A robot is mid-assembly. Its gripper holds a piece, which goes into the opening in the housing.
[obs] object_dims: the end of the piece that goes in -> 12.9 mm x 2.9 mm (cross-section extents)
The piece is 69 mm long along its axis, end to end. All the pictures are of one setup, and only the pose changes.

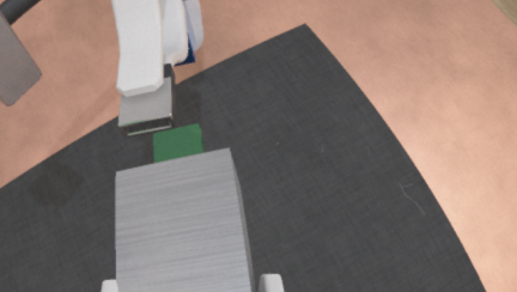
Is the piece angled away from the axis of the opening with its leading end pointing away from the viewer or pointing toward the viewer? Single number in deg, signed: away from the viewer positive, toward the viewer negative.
-1.2

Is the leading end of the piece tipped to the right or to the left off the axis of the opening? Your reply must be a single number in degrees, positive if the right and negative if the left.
-2.6

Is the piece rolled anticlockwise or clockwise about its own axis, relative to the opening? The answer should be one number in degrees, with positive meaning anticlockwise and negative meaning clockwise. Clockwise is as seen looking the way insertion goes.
1.2

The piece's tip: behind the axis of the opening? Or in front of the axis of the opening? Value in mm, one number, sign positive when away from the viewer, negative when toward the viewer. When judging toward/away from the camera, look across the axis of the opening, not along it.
-7.3

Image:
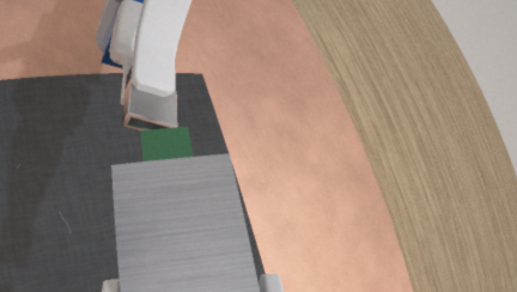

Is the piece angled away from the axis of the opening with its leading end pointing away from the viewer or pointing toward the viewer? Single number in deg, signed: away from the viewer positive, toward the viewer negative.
-2.5

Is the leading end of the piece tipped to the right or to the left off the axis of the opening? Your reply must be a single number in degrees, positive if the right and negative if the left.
-6.6

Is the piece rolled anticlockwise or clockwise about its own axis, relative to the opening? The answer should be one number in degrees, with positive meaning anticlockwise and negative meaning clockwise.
23.9

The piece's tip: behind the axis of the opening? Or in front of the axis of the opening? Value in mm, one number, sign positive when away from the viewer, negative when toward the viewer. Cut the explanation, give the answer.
-11.9

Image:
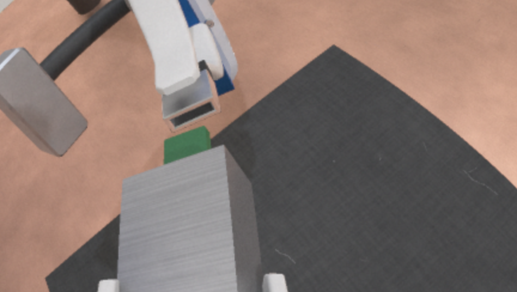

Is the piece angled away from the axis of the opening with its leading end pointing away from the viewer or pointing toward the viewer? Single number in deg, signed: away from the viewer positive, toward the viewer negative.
-11.4

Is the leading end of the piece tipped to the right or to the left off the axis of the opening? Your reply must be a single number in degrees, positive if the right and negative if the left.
3.6

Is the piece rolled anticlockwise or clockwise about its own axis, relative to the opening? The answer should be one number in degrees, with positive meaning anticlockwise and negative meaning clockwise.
1.4

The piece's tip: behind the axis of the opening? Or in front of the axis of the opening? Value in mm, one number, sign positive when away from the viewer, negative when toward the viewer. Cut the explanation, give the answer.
-0.3

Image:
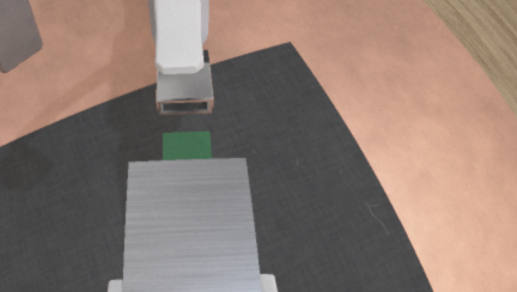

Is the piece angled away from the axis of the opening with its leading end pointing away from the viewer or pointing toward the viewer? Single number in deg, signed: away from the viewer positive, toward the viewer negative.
0.0

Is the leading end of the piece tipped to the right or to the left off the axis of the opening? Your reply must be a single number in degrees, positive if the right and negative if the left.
0.0

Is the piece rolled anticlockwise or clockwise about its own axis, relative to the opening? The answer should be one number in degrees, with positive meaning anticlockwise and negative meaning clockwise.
0.0

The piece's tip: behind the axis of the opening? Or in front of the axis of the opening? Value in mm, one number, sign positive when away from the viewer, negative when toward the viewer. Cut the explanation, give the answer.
0.0

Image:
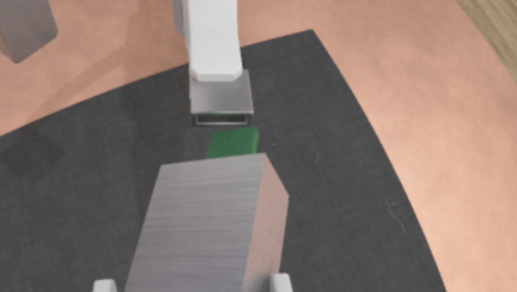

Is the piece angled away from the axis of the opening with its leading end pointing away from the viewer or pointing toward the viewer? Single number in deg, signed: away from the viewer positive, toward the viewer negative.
2.3

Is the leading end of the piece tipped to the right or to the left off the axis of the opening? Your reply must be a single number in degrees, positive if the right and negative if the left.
12.8

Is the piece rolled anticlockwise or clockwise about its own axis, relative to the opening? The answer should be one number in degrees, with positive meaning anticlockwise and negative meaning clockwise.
28.3

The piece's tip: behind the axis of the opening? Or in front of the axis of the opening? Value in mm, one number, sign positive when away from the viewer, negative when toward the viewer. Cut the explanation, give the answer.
2.6
